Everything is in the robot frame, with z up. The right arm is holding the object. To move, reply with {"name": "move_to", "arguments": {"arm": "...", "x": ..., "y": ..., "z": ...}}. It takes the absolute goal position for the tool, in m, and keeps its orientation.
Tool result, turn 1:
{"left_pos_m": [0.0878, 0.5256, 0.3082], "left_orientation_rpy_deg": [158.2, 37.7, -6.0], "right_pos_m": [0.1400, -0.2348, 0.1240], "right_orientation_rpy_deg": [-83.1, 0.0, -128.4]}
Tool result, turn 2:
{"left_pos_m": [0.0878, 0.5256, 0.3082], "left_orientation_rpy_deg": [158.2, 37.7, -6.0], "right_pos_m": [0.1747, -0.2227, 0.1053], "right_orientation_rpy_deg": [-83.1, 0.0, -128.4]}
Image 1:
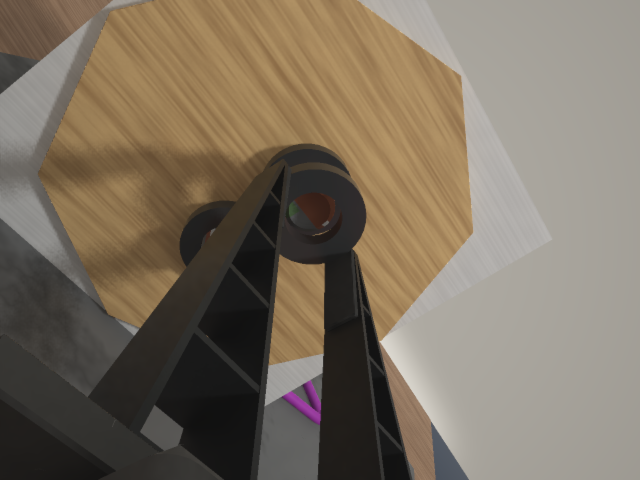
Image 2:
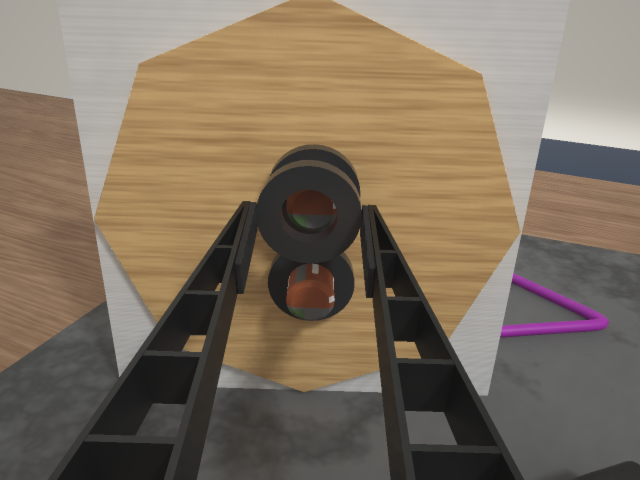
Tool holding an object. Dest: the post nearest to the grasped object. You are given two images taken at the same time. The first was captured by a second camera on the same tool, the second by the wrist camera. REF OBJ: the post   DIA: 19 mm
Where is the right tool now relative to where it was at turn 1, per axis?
[0.0347, 0.0121, -0.0187]
